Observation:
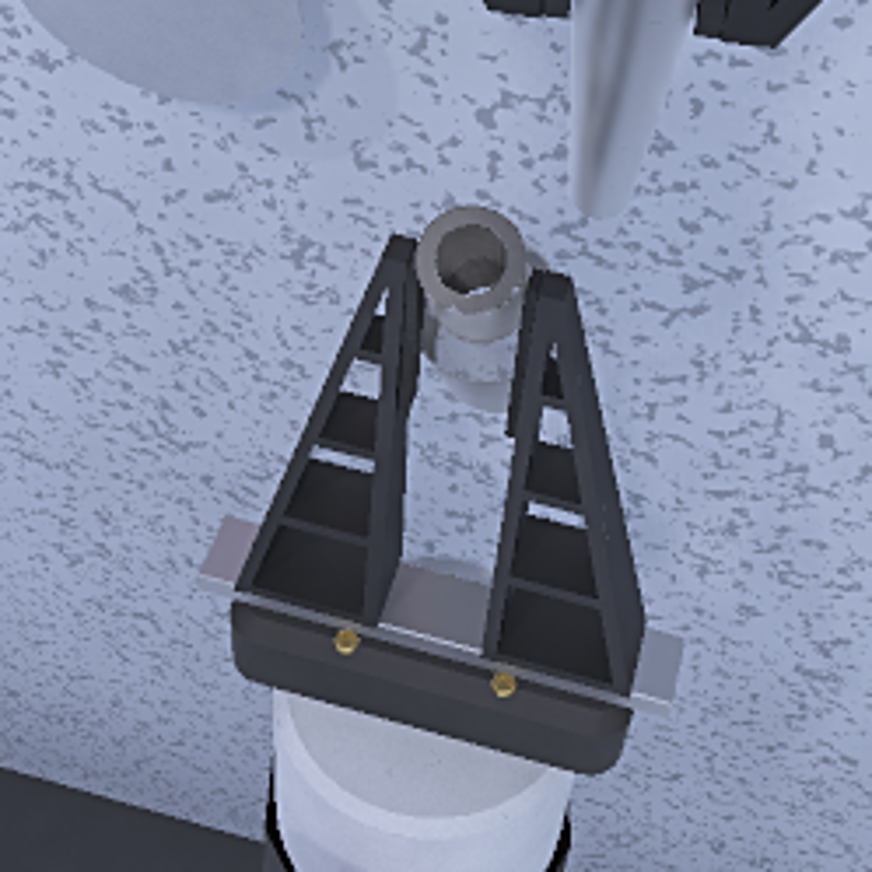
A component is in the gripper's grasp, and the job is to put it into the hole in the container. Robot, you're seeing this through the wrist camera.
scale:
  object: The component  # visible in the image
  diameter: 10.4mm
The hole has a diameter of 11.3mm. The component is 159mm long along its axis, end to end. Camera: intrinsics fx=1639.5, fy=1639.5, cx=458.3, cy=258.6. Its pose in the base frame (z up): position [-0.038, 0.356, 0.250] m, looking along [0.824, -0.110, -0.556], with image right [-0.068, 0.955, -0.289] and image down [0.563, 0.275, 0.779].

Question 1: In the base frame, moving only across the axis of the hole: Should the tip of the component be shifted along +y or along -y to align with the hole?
-y
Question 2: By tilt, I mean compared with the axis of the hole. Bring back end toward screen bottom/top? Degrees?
Toward screen top, 5°
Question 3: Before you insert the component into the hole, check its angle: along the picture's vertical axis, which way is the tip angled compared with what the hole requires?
Up
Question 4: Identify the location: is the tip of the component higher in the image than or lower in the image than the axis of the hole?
Higher
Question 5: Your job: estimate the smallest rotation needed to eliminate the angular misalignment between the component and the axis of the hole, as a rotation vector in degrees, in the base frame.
[1, -5, 1]
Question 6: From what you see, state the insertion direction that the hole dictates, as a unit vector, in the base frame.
[0.90, 0.00, -0.43]
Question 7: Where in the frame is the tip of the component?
(601, 186)
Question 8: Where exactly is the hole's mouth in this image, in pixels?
(470, 259)
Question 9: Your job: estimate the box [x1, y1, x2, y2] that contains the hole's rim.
[435, 224, 506, 294]
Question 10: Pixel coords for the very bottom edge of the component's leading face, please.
(601, 219)
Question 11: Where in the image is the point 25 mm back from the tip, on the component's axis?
(605, 163)
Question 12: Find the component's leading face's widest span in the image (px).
66
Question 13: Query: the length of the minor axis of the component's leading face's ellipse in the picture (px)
65
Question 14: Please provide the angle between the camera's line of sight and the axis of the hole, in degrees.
10
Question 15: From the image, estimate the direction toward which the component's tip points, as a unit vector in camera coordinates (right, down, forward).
[0.06, 0.09, 0.99]
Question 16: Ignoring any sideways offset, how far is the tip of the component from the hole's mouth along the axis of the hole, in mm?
Can't tell exactly when looking along the axis: about 0 to 18 mm. A look from the side would settle it.
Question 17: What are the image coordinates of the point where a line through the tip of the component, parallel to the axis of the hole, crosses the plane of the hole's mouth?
(601, 187)
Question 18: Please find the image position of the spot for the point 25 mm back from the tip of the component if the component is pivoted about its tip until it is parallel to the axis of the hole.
(605, 148)
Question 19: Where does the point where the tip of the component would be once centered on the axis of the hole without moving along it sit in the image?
(470, 258)
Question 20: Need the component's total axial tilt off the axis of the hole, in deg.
5
